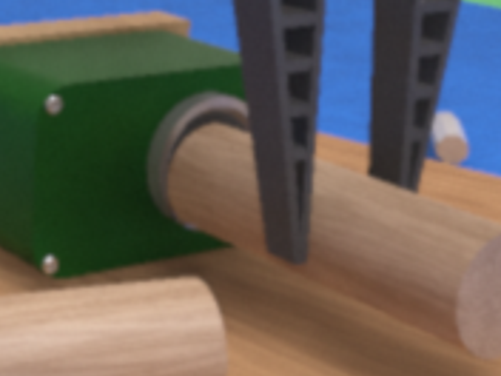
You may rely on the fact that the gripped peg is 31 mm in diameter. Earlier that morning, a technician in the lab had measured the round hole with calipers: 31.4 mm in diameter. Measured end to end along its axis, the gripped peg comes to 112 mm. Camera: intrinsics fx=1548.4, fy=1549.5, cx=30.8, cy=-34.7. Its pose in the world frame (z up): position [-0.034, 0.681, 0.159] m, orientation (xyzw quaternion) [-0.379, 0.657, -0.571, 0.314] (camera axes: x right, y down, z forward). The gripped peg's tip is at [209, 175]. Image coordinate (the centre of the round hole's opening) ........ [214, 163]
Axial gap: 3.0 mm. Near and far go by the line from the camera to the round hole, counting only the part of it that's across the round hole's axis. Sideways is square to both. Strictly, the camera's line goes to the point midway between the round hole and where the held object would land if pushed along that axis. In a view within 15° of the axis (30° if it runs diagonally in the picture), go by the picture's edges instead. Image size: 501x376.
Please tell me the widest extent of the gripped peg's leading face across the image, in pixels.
105
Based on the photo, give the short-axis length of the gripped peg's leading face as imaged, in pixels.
79
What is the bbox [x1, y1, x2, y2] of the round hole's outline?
[172, 112, 255, 214]
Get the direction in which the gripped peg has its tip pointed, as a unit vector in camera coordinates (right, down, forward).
[-0.52, -0.14, 0.84]
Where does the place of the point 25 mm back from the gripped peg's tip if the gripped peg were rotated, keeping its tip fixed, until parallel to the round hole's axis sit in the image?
[263, 197]
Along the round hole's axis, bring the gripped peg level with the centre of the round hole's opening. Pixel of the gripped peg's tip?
[203, 173]
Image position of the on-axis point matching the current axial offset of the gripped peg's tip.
[221, 166]
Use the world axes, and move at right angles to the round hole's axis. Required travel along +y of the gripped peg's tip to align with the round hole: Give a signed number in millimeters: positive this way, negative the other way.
-4.2
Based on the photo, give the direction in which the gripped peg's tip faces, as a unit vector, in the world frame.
[1.00, 0.01, 0.00]
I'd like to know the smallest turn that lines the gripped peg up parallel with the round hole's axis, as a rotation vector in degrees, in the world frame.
[0, 0, 0]
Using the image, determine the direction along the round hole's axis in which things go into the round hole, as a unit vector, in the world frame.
[1.00, 0.00, 0.00]
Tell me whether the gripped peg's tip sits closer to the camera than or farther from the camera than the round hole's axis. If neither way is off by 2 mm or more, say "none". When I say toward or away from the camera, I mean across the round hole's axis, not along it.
closer
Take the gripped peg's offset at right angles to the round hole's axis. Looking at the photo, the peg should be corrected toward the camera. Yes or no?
No
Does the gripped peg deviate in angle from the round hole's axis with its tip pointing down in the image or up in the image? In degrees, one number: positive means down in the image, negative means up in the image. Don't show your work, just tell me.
+0.2
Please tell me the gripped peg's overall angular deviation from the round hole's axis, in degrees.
0.4
